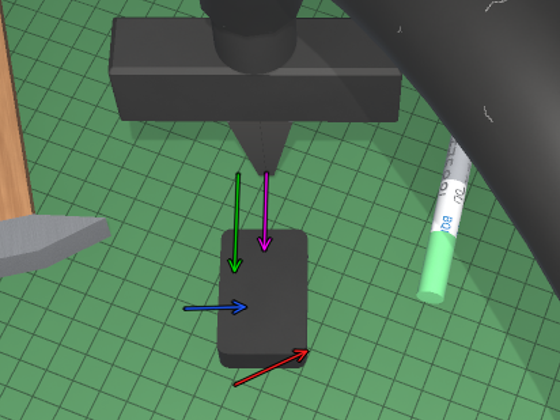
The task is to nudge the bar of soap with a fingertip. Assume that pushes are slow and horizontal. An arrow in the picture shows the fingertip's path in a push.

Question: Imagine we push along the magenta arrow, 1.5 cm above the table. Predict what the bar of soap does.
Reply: It slides along with almost no turn.
